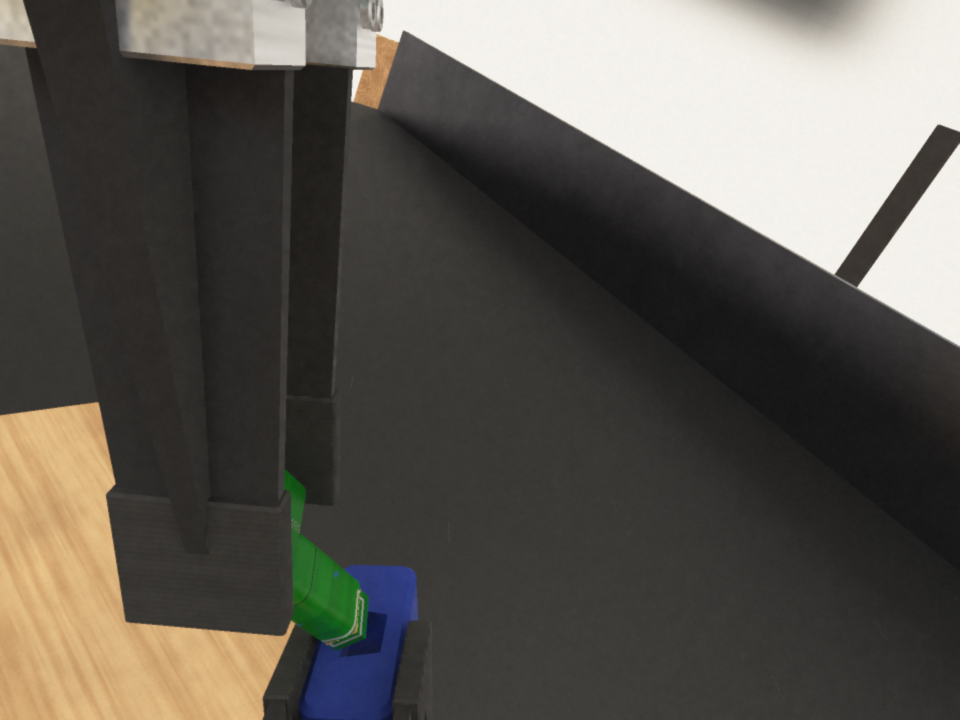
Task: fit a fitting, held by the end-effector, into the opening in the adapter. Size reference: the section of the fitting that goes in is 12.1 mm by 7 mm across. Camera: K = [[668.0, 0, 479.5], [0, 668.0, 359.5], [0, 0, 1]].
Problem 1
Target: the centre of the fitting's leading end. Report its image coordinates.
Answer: (353, 620)
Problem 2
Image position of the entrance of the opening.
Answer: (365, 632)
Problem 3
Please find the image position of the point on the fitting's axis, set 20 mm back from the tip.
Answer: (303, 583)
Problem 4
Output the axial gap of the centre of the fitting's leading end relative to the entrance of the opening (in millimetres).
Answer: 3 mm
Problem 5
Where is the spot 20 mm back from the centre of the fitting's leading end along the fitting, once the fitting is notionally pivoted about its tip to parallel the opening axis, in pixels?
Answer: (347, 549)
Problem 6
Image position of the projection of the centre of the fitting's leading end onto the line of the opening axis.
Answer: (364, 620)
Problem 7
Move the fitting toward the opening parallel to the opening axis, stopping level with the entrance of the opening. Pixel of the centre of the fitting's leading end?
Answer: (355, 632)
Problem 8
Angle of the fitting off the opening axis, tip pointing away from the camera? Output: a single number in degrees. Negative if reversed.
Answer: 16.2
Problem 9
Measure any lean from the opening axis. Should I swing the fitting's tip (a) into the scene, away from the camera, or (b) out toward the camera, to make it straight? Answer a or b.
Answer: b
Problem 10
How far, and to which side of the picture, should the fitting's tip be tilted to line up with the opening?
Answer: 27.0° to the left
